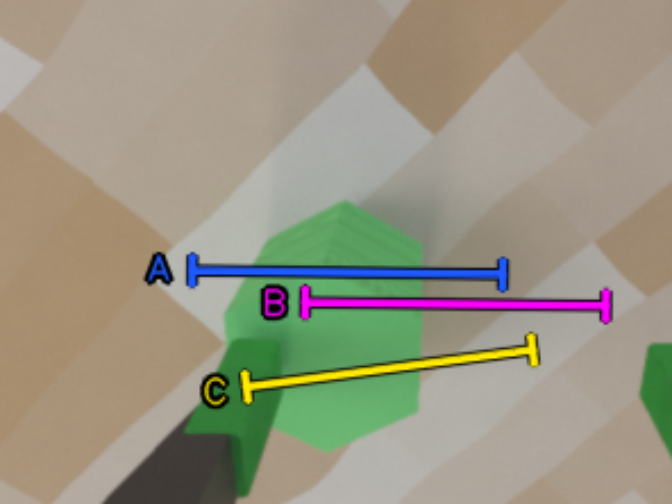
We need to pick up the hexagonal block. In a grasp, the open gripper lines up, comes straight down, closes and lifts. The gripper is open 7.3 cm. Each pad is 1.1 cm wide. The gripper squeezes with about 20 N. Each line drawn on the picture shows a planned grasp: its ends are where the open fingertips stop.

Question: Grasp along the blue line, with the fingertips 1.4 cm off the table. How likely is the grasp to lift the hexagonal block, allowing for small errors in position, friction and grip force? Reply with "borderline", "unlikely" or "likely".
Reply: likely
